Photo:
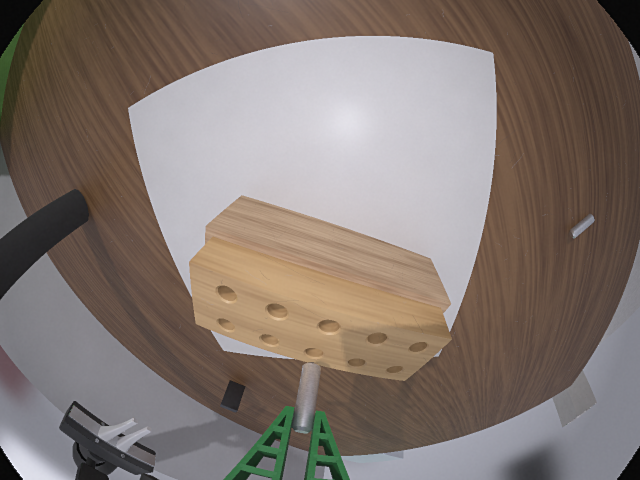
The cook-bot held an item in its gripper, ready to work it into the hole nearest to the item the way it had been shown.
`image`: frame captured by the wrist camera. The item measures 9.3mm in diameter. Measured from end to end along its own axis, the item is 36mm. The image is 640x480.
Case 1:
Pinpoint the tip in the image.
(312, 364)
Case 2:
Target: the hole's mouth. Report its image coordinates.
(314, 353)
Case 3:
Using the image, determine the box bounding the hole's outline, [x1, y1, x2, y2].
[305, 348, 322, 358]
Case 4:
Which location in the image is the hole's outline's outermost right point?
(322, 355)
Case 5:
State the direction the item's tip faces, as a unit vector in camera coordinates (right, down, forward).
[0.11, -0.56, 0.82]
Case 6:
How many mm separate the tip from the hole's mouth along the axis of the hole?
8 mm
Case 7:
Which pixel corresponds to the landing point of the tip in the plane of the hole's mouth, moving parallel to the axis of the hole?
(314, 352)
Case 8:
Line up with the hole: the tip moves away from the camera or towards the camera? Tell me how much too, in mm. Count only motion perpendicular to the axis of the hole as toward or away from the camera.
away, 1 mm
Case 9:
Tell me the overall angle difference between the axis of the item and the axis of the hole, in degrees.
2°
